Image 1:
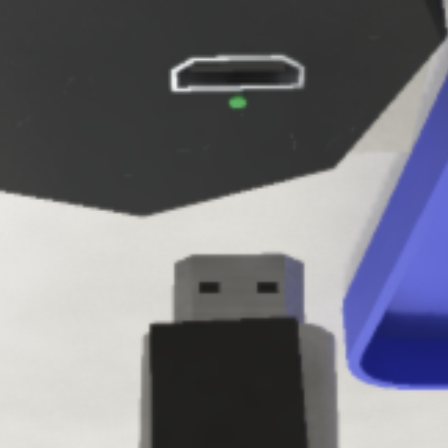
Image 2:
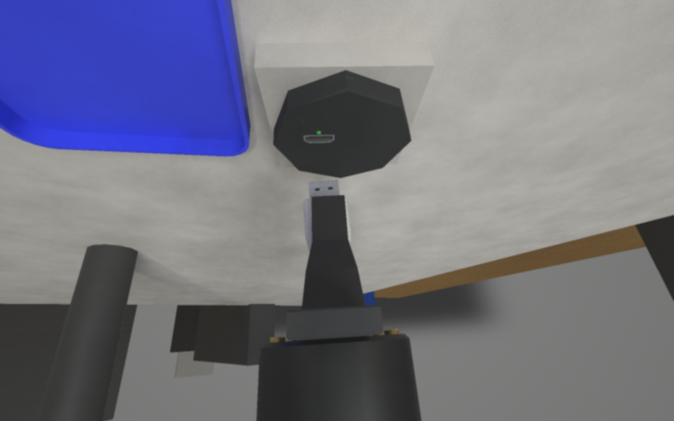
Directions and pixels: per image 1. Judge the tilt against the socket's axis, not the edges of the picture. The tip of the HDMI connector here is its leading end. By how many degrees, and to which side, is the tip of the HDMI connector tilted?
3° to the right

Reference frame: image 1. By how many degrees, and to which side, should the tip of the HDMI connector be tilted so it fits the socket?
3° to the left

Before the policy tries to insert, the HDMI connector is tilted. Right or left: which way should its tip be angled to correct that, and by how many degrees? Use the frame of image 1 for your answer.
Left, 3 degrees

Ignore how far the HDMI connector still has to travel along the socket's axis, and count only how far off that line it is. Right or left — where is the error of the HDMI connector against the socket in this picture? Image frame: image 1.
Left
